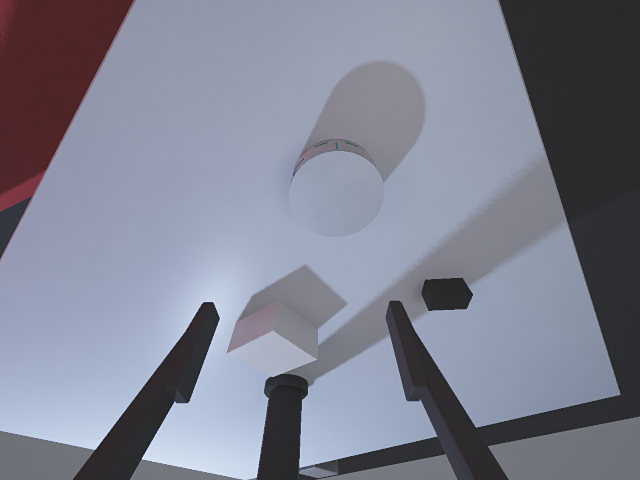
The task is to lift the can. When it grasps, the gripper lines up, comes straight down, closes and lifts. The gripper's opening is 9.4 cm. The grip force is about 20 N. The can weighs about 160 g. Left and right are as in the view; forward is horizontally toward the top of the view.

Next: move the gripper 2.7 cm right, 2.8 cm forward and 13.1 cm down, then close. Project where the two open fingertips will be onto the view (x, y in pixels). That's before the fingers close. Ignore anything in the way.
[286, 171] and [390, 170]

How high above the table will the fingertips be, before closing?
1.7 cm

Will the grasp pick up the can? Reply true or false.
true
